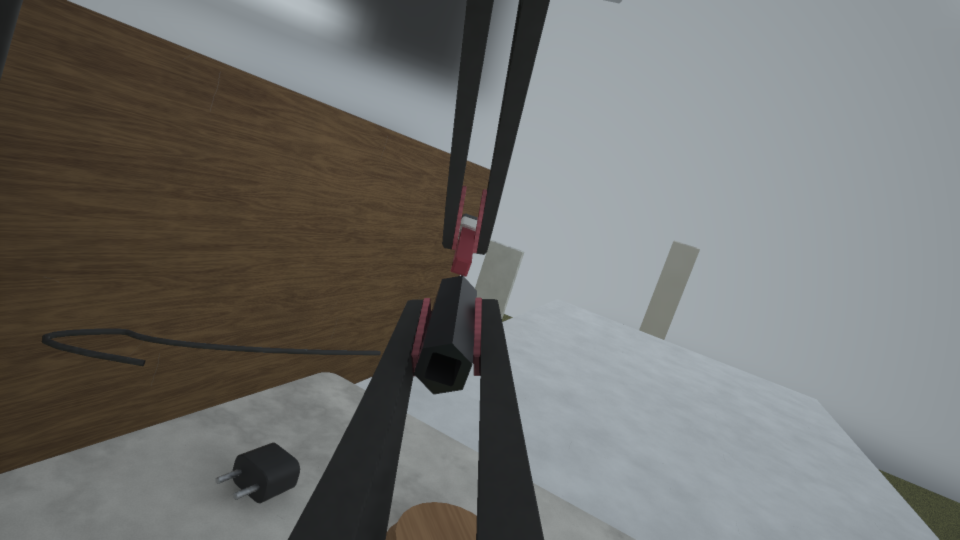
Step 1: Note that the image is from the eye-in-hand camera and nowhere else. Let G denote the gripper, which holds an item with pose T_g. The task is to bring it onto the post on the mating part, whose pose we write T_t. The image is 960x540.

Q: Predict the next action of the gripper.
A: It's lined up and straight, so slide it straight on.

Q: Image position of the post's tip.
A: [461, 267]

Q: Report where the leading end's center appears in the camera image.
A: [456, 294]

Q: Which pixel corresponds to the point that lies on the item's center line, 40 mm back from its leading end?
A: [446, 351]

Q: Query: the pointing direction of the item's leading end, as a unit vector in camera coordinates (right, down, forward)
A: [0.01, -0.29, 0.96]

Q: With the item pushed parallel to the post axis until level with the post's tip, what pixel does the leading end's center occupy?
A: [460, 267]

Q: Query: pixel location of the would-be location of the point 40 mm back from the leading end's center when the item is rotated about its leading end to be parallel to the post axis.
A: [445, 352]
